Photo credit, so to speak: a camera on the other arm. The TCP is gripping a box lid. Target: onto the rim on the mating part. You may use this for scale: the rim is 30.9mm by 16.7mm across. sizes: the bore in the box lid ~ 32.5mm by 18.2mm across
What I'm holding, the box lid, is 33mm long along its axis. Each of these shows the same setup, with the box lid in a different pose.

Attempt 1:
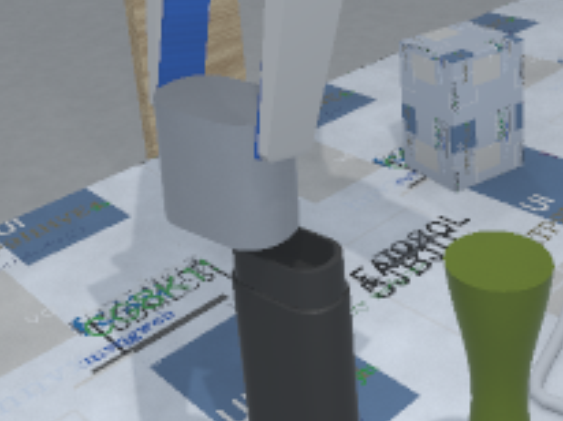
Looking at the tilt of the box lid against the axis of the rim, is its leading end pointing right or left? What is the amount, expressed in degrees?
left, 2 deg
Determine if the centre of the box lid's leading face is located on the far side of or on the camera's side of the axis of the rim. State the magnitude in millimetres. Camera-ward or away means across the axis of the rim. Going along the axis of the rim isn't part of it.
far side, 7.4 mm
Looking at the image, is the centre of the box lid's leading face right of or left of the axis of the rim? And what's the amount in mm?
left, 13.1 mm
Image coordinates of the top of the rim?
(285, 244)

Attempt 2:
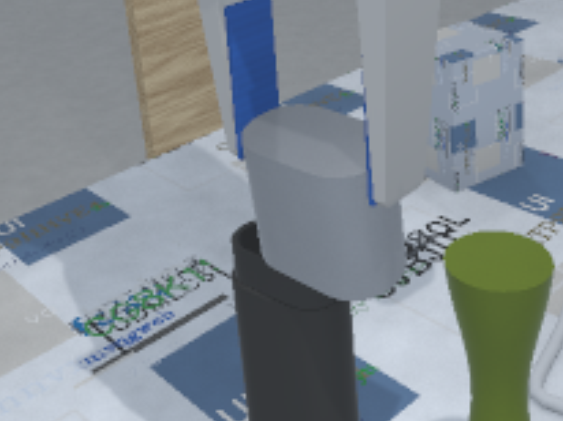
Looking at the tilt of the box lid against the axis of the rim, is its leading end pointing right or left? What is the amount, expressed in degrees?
right, 3 deg
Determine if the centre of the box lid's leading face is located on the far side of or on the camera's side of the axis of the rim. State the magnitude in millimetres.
camera's side, 9.5 mm
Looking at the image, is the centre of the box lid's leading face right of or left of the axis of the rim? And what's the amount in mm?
right, 11.1 mm
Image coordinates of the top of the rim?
(285, 244)

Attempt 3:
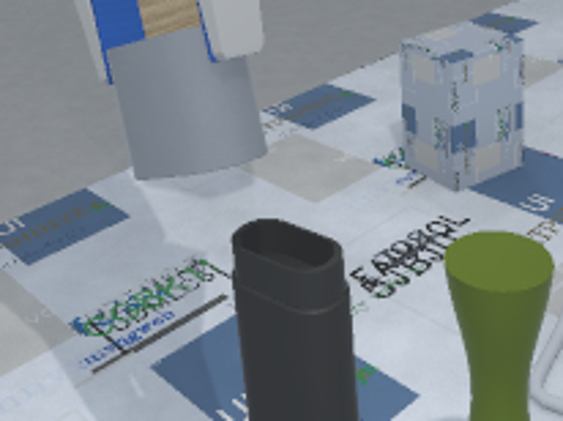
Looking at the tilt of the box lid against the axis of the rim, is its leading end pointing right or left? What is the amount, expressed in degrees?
right, 7 deg
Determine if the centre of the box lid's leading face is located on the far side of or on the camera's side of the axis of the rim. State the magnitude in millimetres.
far side, 3.7 mm
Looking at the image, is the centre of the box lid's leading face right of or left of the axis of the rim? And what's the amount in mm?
left, 18.9 mm
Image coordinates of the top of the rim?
(285, 244)

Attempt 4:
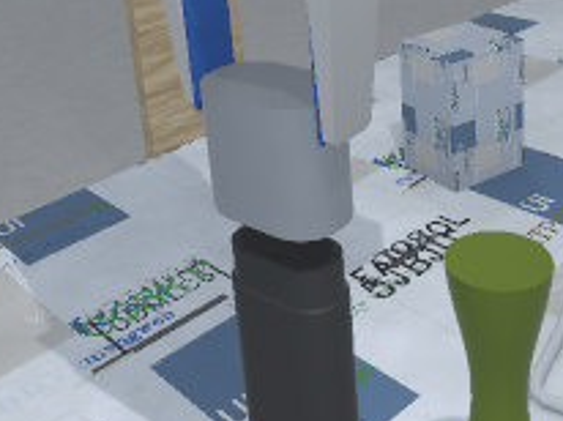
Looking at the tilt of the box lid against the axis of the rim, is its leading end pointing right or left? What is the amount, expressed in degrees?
0 deg
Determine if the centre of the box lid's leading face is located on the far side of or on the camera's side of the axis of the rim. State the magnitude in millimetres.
0.0 mm
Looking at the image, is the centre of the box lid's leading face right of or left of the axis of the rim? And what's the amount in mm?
0.0 mm
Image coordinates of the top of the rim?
(285, 244)

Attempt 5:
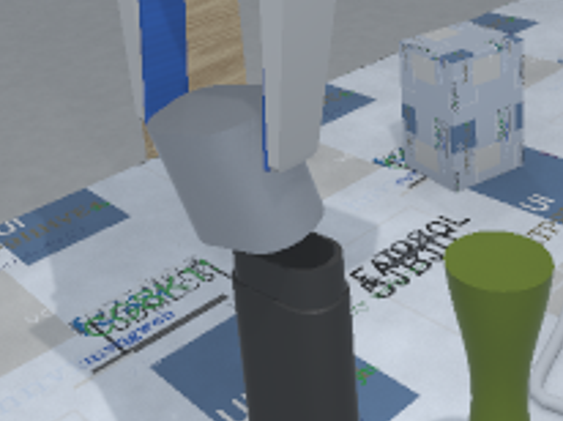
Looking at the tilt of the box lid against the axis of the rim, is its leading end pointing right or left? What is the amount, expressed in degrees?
right, 16 deg
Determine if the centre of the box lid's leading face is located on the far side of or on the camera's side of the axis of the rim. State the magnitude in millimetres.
far side, 2.4 mm
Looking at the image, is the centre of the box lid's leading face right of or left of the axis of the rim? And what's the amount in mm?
left, 6.0 mm
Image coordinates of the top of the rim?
(285, 244)

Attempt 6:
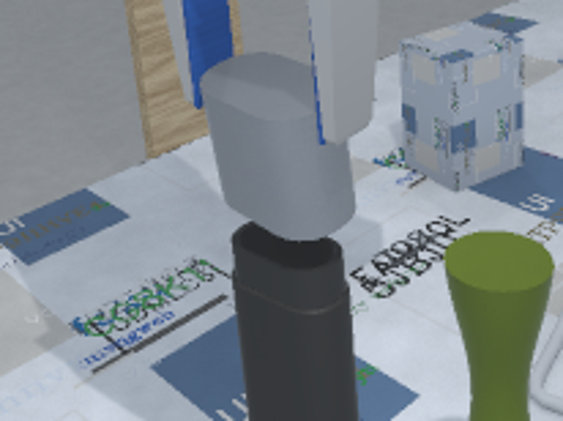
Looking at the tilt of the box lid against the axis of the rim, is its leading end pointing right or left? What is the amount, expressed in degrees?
right, 4 deg
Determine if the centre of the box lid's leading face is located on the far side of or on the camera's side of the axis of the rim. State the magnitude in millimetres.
far side, 1.7 mm
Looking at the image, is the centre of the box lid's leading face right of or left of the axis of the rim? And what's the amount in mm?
right, 1.6 mm
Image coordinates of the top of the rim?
(285, 244)

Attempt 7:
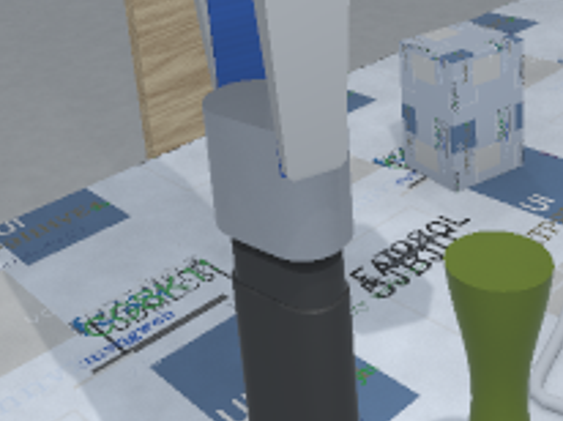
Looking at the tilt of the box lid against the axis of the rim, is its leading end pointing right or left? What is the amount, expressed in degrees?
0 deg
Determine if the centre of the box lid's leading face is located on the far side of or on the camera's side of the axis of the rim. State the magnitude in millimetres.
far side, 0.2 mm
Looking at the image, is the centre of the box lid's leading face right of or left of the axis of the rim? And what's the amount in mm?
left, 0.2 mm
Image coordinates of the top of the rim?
(285, 244)

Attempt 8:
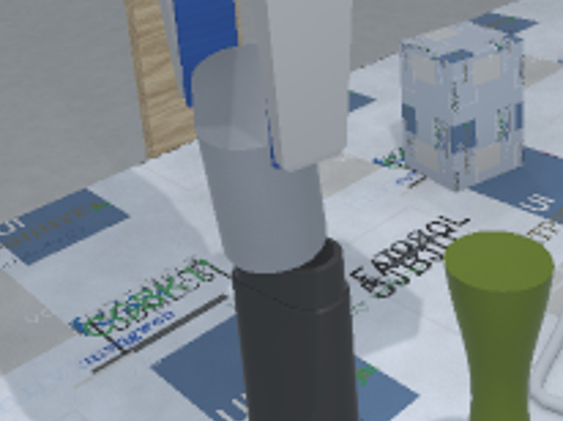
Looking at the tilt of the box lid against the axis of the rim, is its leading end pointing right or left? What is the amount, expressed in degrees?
right, 4 deg
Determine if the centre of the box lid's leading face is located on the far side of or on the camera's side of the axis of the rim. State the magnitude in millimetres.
camera's side, 17.7 mm
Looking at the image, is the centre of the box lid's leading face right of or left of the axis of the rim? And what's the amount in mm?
left, 2.9 mm
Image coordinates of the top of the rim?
(285, 244)
